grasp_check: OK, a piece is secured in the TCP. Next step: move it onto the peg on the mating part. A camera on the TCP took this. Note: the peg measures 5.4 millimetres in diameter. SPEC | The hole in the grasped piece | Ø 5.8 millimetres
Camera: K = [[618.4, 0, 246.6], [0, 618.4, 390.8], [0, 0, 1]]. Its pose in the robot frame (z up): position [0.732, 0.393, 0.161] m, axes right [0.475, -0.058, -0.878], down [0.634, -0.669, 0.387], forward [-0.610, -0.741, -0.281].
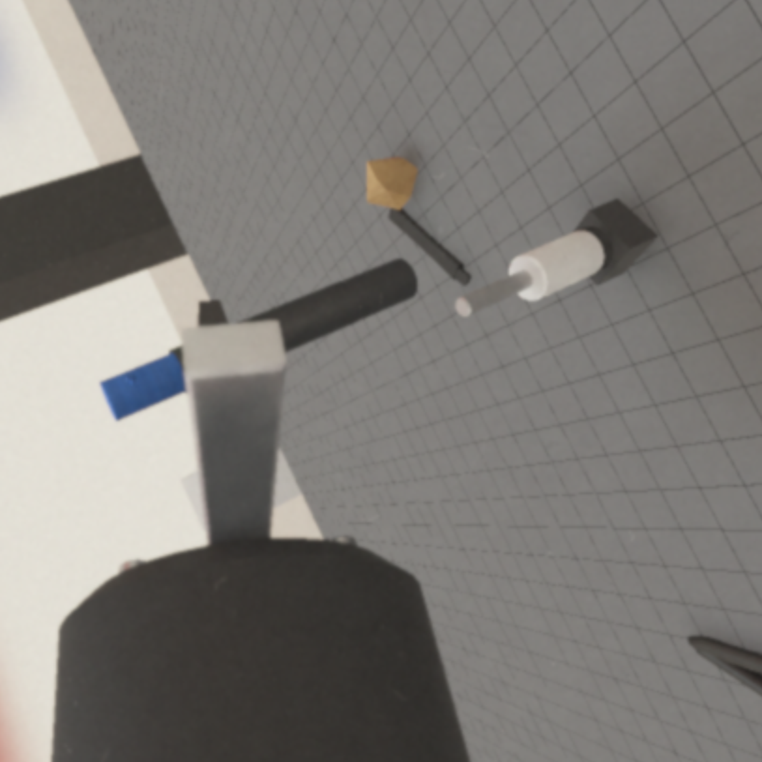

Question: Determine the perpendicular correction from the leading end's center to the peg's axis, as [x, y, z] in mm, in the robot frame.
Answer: [6.6, -11.5, 0.0]
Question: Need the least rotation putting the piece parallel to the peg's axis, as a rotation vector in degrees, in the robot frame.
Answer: [0, 0, 0]
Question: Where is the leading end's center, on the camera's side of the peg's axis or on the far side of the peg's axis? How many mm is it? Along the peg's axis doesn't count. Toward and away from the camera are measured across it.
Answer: 4.4 mm to the camera's side
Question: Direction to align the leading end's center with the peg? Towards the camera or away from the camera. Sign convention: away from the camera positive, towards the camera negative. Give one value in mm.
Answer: 4.4
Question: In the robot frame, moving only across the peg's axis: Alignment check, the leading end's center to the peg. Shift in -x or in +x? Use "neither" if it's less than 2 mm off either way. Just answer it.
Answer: +x
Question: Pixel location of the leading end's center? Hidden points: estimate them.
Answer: (404, 278)
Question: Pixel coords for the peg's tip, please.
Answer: (461, 307)
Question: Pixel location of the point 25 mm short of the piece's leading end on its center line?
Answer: (318, 314)
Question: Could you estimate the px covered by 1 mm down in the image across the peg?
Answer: 3.8
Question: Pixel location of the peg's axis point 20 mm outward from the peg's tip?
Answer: (399, 335)
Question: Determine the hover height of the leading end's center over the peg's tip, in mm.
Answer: 15.1
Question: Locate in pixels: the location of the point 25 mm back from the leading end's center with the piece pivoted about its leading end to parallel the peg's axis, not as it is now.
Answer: (318, 314)
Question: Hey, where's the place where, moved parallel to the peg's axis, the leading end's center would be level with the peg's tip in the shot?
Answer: (452, 258)
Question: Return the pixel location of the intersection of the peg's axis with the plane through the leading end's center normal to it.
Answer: (415, 328)
